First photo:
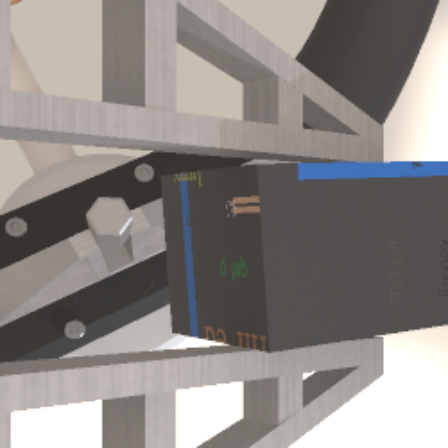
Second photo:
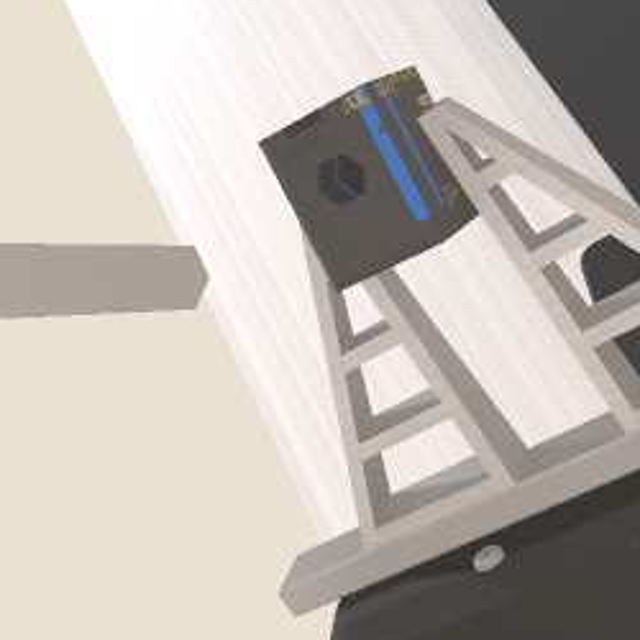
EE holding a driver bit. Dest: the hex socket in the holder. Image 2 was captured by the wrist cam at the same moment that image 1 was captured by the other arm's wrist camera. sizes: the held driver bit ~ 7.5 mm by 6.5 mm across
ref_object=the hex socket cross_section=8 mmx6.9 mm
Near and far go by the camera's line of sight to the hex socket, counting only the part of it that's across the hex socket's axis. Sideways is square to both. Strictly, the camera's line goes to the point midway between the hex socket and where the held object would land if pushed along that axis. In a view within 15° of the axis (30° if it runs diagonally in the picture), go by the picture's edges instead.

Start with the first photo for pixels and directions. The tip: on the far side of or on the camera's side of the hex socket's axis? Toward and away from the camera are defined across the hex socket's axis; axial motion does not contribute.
camera's side

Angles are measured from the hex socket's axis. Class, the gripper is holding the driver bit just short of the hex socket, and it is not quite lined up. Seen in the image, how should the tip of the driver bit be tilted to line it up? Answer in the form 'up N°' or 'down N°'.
down 4.5°

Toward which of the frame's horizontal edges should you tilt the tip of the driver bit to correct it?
Toward the bottom edge

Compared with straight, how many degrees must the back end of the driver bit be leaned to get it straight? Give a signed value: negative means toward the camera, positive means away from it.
-16.8°

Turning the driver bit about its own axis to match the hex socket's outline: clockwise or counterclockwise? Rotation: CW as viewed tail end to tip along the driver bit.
counterclockwise

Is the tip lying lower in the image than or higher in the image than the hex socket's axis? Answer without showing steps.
higher
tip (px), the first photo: (109, 216)
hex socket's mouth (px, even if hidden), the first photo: (278, 243)
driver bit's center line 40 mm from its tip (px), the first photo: (110, 233)
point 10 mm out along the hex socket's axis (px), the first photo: (245, 242)
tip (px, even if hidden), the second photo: (183, 277)
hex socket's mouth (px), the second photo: (341, 179)
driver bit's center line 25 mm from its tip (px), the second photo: (9, 280)
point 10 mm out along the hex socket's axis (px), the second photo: (316, 192)
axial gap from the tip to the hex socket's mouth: 62 mm
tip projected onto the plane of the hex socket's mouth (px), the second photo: (371, 174)
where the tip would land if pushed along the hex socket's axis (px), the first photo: (266, 208)

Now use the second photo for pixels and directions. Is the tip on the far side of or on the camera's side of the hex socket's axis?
camera's side
